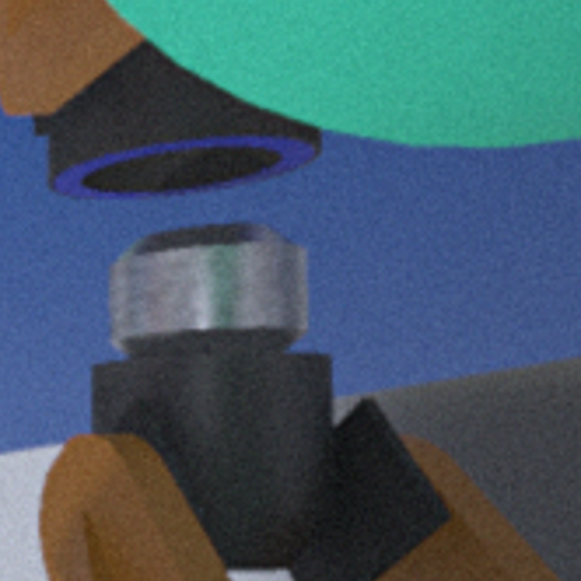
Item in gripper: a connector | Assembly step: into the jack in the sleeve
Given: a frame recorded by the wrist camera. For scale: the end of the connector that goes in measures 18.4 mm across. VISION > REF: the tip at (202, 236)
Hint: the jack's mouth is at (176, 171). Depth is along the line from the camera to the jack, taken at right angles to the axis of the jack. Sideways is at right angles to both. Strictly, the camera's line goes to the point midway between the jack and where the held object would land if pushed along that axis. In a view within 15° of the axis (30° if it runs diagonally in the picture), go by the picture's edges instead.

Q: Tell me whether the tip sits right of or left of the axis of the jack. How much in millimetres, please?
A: Right, 2.3 mm
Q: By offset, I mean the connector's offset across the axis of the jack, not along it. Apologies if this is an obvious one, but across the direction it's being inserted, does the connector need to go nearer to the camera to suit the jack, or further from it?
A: nearer
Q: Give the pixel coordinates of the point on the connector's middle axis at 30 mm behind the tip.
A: (208, 507)
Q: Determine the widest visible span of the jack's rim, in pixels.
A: 204 px
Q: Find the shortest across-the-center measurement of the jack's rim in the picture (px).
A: 41 px
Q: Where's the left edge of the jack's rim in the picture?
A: (79, 183)
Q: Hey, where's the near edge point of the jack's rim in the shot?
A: (175, 149)
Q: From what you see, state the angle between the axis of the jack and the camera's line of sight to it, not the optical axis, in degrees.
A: 76.6°
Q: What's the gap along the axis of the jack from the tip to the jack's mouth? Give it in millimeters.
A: 6.7 mm
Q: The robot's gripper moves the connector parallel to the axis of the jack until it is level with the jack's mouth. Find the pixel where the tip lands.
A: (201, 176)
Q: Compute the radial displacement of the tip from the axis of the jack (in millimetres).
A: 4.5 mm
